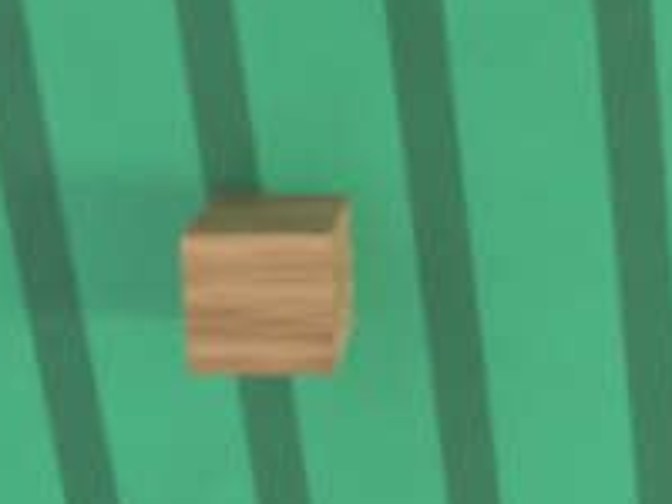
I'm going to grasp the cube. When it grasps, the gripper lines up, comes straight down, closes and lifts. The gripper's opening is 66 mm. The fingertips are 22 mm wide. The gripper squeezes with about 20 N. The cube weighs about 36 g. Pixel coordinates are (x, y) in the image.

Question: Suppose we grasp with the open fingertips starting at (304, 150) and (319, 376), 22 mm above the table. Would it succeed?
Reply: Yes
